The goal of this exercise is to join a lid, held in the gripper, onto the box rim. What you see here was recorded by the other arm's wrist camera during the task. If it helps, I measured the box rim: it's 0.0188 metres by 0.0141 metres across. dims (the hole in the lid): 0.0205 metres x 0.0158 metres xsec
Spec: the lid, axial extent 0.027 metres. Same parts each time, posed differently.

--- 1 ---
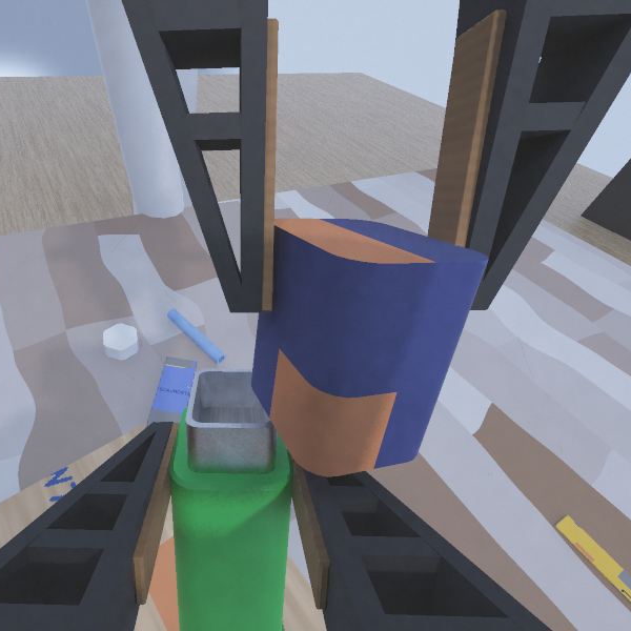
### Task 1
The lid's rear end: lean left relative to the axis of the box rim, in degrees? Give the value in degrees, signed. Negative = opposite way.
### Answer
-4.4
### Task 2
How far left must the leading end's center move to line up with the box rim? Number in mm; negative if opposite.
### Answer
15
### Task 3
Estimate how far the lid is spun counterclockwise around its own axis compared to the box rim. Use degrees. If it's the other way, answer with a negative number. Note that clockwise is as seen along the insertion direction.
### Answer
17.4
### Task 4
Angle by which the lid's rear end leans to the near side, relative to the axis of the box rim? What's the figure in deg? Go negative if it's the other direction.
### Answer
4.5
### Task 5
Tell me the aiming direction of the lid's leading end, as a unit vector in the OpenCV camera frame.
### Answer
[-0.06, 0.91, 0.41]

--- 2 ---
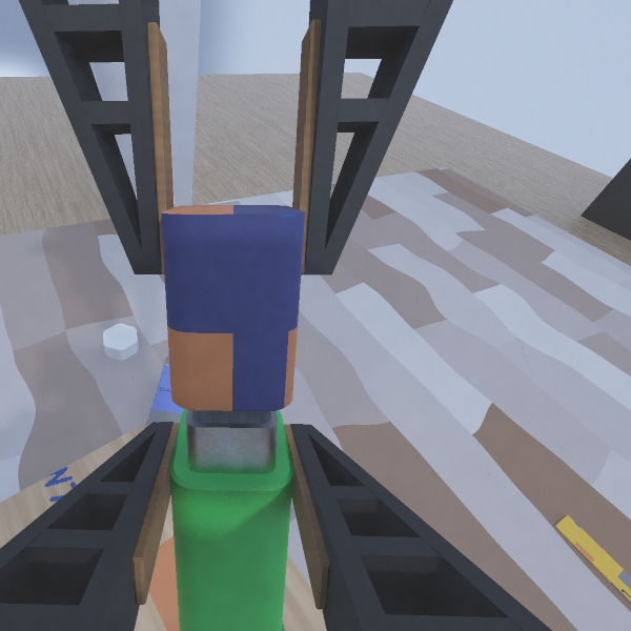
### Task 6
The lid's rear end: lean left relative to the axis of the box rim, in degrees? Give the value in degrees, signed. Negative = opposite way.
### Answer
0.0
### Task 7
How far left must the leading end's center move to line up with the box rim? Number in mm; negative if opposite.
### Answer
0
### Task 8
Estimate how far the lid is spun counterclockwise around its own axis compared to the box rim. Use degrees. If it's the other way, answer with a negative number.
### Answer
0.0
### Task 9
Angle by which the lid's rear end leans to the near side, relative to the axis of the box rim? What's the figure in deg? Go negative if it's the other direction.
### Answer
0.0
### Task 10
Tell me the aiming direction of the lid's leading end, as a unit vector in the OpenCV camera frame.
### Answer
[0.00, 0.94, 0.33]

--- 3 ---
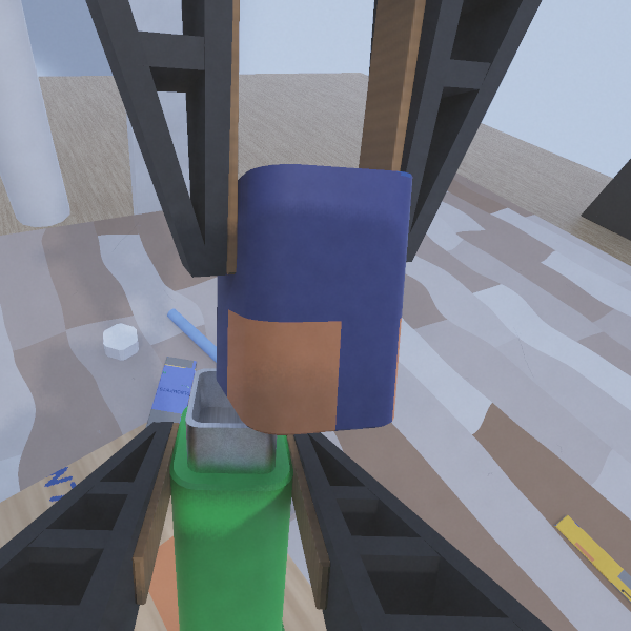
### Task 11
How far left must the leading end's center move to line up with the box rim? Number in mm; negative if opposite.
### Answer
9
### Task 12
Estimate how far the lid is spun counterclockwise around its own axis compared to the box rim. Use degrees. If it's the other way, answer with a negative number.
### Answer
13.1
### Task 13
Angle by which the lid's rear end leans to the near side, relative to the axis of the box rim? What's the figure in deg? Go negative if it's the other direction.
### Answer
-11.5
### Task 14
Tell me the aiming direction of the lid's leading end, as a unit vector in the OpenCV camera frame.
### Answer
[-0.01, 0.99, 0.13]

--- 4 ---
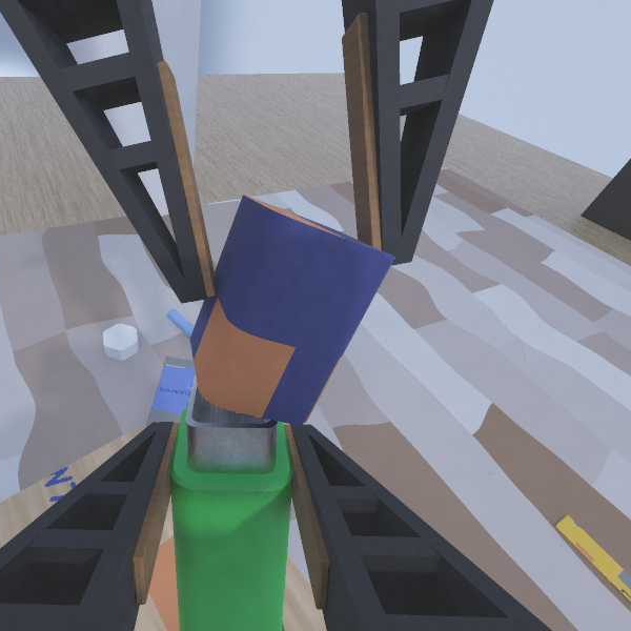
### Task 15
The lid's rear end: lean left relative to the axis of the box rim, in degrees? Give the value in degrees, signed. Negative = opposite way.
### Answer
-20.4
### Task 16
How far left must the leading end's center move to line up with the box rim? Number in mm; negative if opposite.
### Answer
2
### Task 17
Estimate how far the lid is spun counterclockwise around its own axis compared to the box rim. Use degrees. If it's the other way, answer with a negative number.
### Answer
11.2
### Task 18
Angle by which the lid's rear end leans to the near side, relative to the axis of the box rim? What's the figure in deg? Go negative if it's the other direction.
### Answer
0.7
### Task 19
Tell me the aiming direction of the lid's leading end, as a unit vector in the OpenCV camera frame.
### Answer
[-0.34, 0.88, 0.34]

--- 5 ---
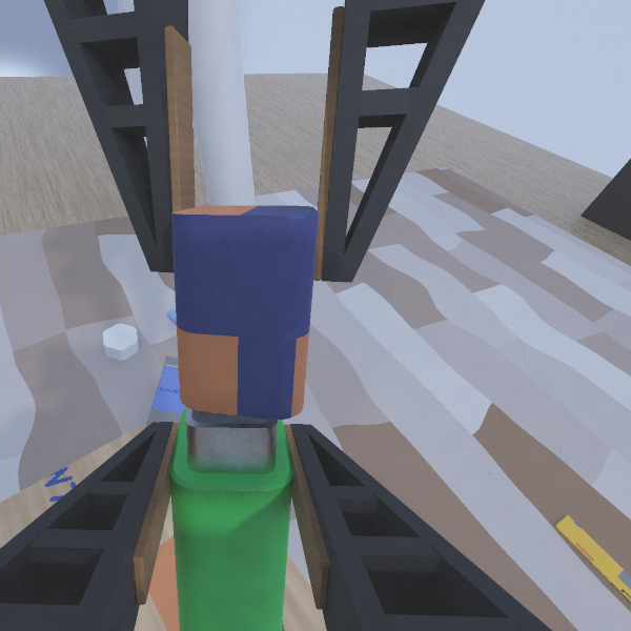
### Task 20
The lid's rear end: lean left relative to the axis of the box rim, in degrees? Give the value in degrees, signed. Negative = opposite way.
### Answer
0.0
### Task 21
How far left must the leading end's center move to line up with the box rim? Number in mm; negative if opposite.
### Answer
2
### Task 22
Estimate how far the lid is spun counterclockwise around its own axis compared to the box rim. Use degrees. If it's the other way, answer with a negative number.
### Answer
-9.1
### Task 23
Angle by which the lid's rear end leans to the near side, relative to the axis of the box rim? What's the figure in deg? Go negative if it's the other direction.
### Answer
0.0
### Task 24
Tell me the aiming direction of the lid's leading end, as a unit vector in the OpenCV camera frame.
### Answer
[0.00, 0.94, 0.33]

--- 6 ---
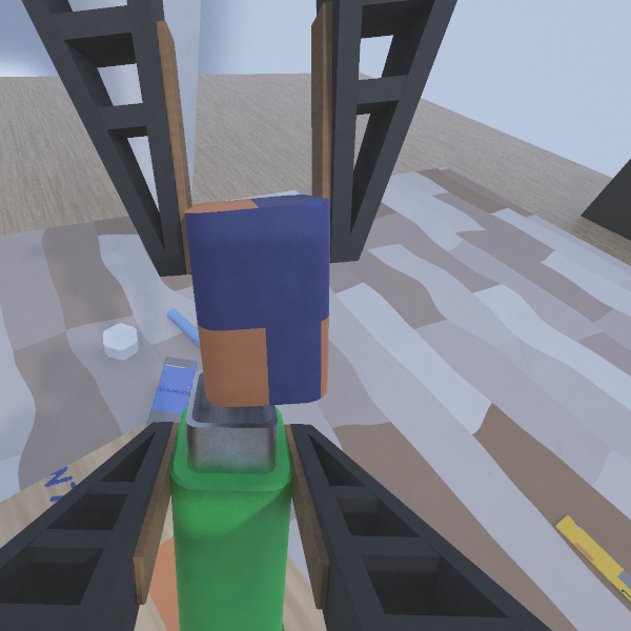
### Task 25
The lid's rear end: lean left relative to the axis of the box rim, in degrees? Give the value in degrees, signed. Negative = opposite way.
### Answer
4.7
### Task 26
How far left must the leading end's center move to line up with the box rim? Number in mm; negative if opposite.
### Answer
5
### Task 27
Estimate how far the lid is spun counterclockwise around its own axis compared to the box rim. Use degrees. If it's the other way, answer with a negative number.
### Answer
0.3
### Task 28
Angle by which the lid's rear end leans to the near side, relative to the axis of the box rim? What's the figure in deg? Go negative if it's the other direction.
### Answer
1.1
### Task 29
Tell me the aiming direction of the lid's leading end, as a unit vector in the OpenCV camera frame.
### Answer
[0.09, 0.94, 0.34]

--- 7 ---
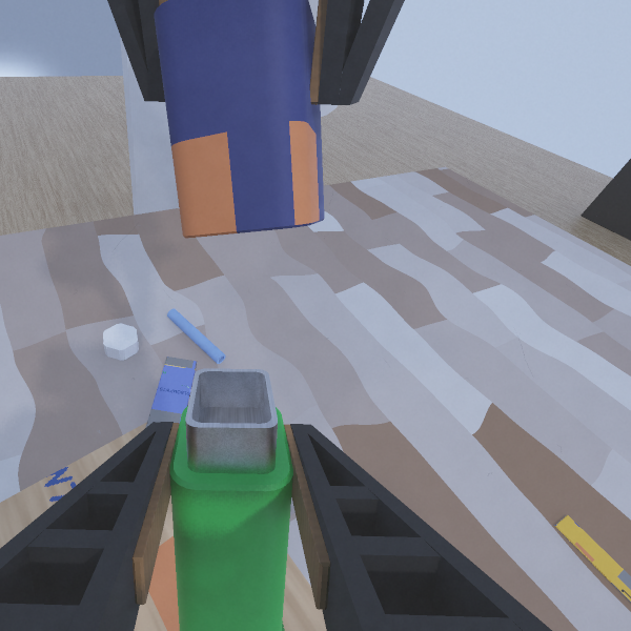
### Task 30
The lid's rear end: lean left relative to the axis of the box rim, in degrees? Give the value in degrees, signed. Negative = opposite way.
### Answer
6.3
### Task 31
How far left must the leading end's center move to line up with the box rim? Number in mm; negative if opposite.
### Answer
4
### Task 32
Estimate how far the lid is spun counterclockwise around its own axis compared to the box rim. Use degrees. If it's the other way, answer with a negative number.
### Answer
-18.7
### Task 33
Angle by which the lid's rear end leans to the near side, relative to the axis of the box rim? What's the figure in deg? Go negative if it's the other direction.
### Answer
-4.4
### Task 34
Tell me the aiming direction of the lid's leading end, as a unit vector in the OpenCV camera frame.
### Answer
[0.11, 0.96, 0.25]

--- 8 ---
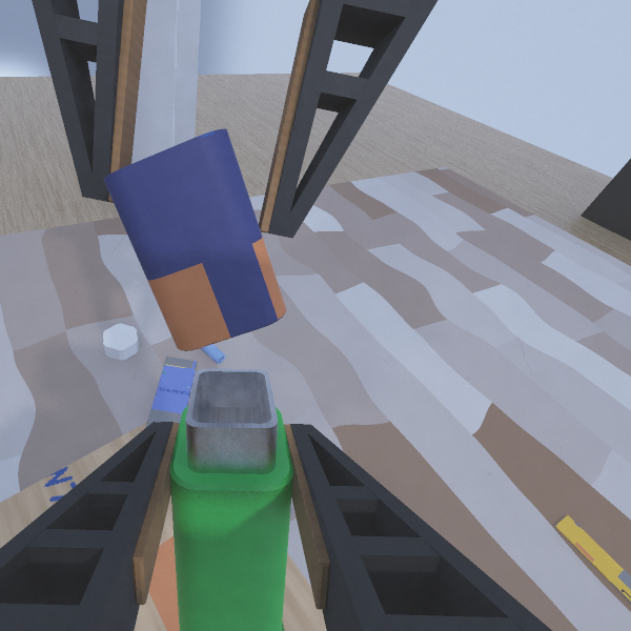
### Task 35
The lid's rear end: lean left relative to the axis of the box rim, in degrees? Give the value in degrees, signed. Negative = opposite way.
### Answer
20.1
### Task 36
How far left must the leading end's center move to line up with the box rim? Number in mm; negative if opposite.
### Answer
0
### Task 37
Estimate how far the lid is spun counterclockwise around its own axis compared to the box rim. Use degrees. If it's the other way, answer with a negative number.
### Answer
-0.6
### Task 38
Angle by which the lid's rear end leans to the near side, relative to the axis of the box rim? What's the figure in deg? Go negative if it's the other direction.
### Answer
-1.1
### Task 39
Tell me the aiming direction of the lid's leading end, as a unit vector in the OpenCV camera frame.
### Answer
[0.35, 0.89, 0.28]
